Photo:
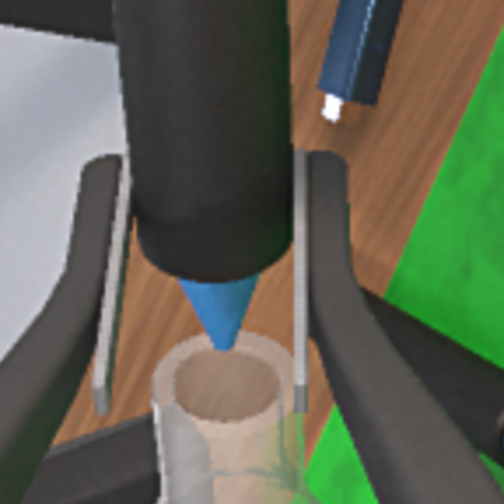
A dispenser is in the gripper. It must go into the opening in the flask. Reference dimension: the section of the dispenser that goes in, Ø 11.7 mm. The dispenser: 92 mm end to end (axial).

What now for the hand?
It's lined up and straight, so push it straight in.
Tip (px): (224, 343)
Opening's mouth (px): (226, 382)
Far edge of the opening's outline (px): (224, 344)
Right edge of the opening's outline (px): (281, 378)
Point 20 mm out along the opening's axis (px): (217, 245)
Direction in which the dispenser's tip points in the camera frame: [0.04, 0.79, 0.61]
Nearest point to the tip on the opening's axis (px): (224, 343)
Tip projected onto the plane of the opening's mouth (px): (226, 382)
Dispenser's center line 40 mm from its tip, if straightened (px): (203, 36)
